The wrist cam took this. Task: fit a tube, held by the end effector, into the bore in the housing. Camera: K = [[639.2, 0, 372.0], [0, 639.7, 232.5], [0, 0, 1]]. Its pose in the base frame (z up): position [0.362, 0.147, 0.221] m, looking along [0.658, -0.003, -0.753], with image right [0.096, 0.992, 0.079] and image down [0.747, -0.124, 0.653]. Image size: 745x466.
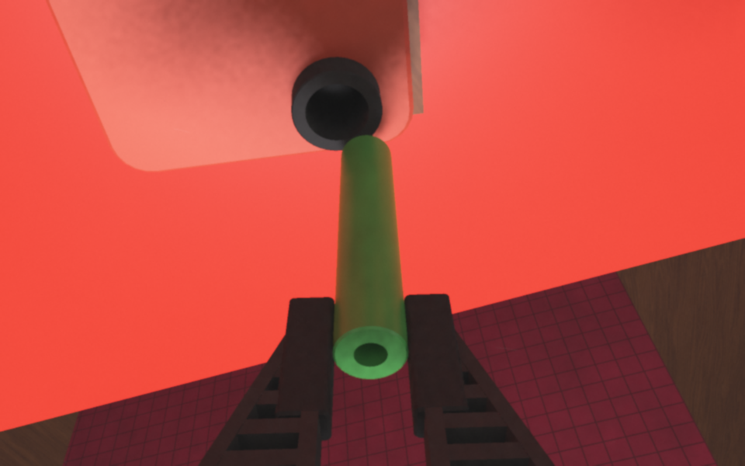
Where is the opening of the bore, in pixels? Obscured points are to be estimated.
[337, 113]
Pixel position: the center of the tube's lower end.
[366, 158]
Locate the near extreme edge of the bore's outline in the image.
[333, 84]
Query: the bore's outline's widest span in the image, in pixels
64 px
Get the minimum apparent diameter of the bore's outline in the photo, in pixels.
56 px
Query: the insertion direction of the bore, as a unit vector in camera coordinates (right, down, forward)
[-0.08, -0.65, 0.75]
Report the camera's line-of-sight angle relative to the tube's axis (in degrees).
30 degrees
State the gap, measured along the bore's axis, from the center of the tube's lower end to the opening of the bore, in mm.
7 mm
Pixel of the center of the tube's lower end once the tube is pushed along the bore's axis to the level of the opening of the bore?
[364, 143]
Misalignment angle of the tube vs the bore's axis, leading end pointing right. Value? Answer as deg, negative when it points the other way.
3
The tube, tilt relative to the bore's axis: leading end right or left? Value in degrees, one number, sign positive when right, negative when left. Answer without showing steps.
3
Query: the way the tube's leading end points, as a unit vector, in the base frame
[0.09, 0.05, -0.99]
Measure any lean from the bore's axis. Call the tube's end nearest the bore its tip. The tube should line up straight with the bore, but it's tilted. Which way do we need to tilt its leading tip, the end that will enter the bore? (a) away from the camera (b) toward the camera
b
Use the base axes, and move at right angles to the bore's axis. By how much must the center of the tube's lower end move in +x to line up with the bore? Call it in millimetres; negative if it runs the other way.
-10
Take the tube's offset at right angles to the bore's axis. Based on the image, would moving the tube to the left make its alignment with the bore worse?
No
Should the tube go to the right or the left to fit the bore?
It should go to the left.
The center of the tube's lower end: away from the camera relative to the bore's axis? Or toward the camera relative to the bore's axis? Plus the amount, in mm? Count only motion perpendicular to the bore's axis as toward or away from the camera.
Away, 10 mm
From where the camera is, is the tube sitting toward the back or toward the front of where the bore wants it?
back
